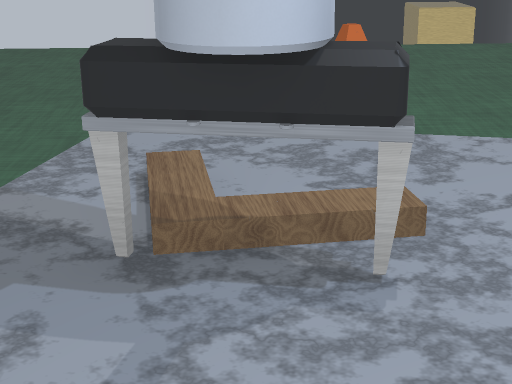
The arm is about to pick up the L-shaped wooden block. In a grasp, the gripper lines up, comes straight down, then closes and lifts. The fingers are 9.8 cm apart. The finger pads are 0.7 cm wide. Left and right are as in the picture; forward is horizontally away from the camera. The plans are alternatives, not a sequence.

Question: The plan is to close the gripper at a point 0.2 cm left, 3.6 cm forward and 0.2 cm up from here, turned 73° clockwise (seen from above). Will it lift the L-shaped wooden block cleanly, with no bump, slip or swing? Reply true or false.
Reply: true

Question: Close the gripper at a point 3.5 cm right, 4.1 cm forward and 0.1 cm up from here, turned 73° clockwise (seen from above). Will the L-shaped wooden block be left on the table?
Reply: No.

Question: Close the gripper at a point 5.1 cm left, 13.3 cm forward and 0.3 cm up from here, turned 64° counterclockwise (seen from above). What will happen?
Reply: It slips out as the fingers close.

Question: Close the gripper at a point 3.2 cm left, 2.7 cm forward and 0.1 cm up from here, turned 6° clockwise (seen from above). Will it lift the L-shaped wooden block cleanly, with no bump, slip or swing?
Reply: No

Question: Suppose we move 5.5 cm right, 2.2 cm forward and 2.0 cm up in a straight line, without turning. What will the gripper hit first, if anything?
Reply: The L-shaped wooden block

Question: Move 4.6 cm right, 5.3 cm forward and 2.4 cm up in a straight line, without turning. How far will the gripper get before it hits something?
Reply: About 1.2 cm
